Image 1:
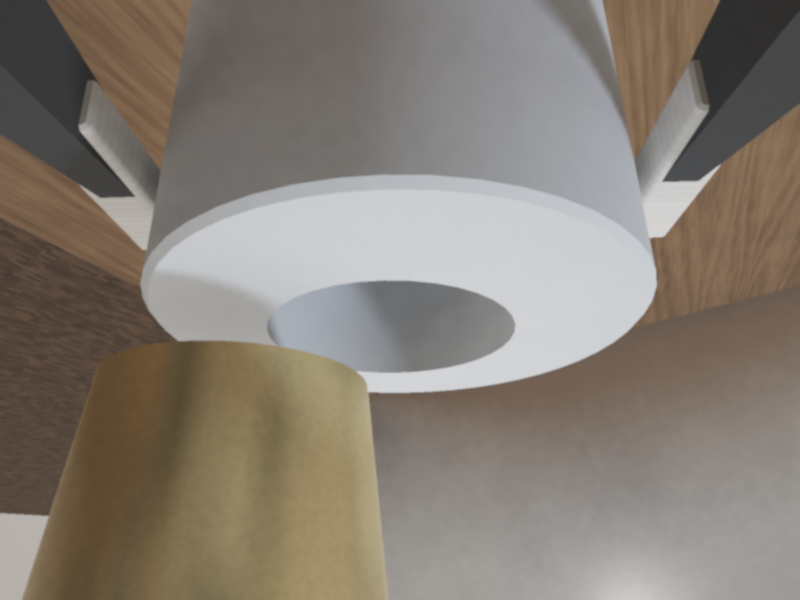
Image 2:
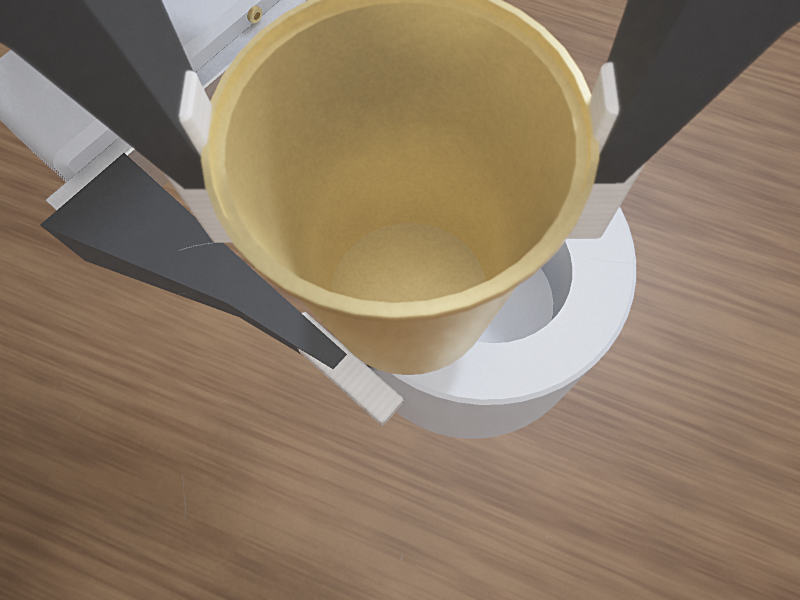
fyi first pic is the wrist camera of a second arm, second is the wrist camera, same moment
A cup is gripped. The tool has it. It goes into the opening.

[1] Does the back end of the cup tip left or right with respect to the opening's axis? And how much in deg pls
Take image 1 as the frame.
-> 0 degrees
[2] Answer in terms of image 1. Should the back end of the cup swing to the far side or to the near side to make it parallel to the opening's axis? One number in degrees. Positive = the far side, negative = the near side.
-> 0
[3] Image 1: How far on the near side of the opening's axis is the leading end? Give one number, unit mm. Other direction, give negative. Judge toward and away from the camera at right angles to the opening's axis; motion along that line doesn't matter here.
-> +4
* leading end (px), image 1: [238, 386]
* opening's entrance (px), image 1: [391, 334]
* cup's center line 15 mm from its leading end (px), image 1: [227, 495]
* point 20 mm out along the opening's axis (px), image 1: [391, 461]
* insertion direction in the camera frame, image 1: [-0.01, -0.91, 0.42]
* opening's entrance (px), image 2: [491, 266]
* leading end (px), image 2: [408, 294]
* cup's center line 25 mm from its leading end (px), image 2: [405, 246]
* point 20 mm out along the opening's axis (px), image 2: [500, 229]
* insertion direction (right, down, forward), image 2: [0.04, 0.35, 0.94]
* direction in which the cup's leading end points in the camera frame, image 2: [0.04, 0.35, 0.94]
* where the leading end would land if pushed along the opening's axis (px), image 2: [409, 310]
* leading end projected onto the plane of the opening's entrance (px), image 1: [245, 318]
